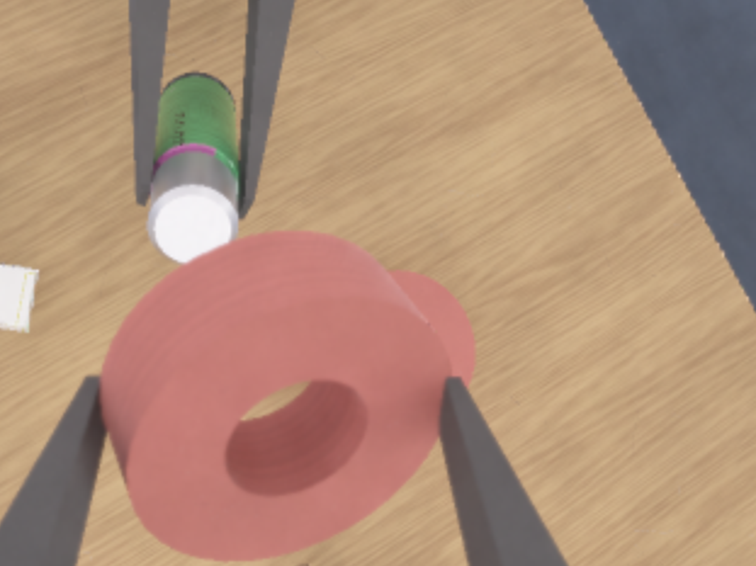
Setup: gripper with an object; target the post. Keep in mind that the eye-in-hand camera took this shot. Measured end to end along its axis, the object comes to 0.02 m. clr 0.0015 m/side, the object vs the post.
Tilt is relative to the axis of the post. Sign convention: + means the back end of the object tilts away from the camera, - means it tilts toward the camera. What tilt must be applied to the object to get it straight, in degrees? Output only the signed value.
-7
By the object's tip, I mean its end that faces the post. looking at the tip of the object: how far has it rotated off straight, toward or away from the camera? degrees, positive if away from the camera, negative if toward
-7°
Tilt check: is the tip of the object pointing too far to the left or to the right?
left
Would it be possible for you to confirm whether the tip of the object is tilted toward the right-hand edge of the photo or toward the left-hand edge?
It is tilted toward the left-hand edge.
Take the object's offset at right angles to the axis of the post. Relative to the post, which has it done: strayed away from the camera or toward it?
toward
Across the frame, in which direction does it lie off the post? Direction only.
right
